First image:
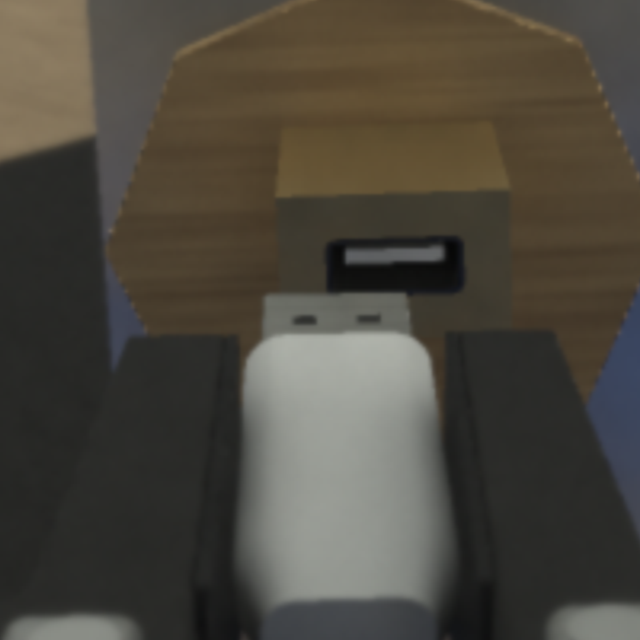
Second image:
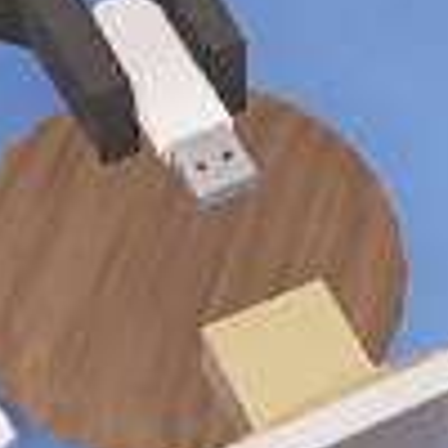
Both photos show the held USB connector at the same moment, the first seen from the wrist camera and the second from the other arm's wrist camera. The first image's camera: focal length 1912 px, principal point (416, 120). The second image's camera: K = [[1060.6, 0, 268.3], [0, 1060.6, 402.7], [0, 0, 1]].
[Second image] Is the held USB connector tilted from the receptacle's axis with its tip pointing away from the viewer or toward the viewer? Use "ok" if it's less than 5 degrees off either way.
ok
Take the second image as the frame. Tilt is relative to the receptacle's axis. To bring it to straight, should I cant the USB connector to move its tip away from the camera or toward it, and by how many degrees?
Tip away from the camera, 2°
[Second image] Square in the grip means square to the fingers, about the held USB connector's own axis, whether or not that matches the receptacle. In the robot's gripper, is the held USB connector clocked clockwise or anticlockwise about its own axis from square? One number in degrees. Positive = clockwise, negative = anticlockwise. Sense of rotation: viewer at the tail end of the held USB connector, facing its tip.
0
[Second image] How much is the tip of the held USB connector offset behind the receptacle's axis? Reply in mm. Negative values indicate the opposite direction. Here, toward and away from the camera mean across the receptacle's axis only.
-2.9
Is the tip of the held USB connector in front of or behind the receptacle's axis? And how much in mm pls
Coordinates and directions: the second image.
In front, 2.9 mm
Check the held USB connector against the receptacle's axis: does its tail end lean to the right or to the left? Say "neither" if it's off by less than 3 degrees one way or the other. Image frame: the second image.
neither
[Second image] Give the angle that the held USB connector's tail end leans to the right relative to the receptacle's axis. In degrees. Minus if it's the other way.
-1
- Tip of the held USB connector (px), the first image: (335, 317)
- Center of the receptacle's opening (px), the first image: (395, 266)
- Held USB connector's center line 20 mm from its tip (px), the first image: (340, 424)
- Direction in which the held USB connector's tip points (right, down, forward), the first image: [-0.06, -0.30, 0.95]
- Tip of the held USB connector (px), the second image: (228, 191)
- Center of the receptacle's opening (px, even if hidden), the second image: (260, 324)
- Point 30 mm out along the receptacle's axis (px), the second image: (187, 193)
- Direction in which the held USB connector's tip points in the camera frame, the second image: [0.47, 0.81, -0.36]
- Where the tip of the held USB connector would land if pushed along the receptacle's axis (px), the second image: (290, 299)
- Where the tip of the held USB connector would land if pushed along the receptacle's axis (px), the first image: (335, 223)
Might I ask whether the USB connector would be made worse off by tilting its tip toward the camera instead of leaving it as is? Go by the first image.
Yes
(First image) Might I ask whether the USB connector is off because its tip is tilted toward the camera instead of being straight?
Yes
